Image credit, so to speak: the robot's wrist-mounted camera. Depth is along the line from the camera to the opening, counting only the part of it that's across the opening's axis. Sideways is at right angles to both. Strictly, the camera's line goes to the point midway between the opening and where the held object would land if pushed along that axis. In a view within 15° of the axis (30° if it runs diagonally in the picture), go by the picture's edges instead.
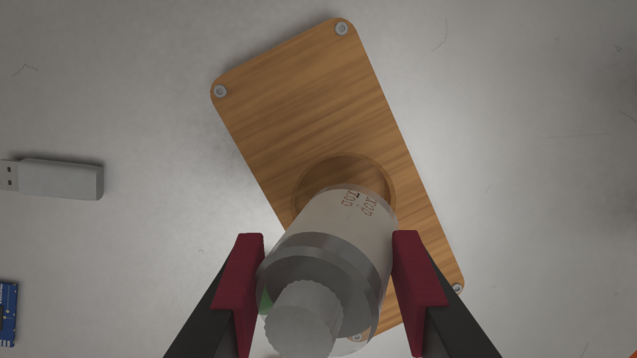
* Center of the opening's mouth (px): (343, 204)
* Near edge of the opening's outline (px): (324, 161)
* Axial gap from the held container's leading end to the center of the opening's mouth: 19 mm
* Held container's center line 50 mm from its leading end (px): (315, 299)
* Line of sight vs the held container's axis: 31 deg
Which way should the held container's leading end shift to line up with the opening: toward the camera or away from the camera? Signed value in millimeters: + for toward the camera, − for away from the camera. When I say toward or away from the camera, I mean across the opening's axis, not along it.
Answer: 3
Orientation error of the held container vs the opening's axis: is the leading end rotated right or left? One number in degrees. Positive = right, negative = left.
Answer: 23
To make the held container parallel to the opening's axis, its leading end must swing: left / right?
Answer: Left
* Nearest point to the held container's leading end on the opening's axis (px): (350, 219)
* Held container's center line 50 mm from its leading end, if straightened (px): (378, 290)
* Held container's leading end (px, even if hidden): (351, 226)
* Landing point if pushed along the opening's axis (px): (344, 211)
